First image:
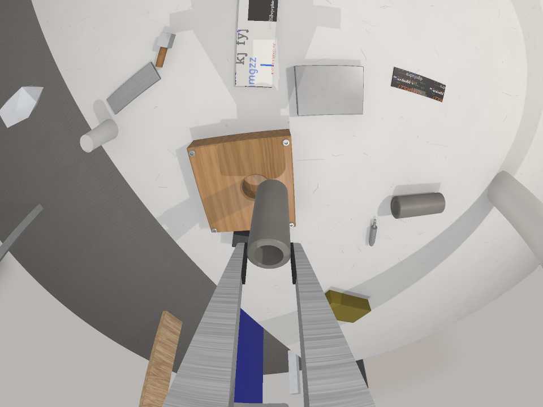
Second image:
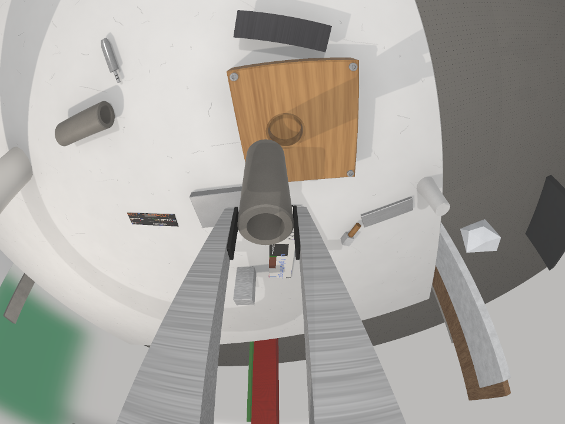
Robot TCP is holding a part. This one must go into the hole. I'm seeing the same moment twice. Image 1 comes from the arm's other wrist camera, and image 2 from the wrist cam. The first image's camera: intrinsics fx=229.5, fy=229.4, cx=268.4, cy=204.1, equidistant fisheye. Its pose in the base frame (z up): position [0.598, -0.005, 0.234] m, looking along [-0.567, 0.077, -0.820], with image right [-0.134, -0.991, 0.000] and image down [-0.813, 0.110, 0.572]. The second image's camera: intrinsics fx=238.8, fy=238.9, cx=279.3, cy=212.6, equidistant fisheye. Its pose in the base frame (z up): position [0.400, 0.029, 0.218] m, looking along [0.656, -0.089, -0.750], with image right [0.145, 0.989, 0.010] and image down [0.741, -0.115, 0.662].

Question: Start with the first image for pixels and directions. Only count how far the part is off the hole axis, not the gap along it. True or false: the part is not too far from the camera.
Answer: True
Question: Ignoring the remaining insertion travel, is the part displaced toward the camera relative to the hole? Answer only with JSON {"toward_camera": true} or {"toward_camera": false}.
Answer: {"toward_camera": true}
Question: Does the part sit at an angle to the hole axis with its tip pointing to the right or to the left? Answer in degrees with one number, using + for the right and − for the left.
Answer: 2
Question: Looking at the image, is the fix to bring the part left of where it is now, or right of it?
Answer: The fix is to bring it left.
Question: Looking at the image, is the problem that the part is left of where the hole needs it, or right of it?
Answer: It's right of it.
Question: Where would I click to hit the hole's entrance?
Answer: [255, 188]
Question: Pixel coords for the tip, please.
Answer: [271, 193]
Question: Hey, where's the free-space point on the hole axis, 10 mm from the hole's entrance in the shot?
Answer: [255, 193]
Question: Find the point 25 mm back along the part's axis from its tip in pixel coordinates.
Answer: [271, 209]
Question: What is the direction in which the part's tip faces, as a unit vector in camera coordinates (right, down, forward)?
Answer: [0.04, -0.57, 0.82]
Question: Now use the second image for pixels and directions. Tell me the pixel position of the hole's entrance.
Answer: [285, 131]
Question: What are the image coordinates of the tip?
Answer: [265, 156]
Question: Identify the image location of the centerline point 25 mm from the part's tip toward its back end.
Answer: [265, 173]
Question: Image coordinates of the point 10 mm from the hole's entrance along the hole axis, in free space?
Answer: [286, 136]
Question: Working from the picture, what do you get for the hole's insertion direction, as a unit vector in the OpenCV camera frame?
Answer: [-0.01, -0.66, 0.75]
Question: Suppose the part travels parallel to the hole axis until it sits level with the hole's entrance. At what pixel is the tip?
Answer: [266, 142]
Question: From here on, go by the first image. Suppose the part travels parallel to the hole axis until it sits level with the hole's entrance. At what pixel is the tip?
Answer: [271, 179]
